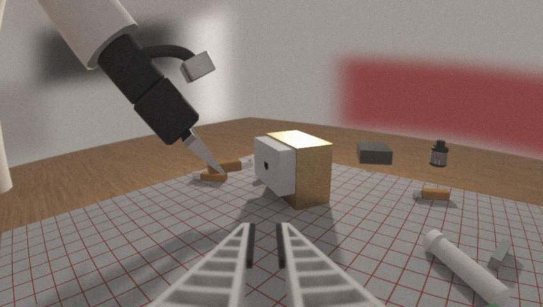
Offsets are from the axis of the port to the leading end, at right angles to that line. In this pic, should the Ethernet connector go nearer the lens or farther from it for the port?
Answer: Nearer
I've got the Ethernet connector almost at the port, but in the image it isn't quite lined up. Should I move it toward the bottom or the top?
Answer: bottom
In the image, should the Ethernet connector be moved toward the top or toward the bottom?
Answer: Bottom
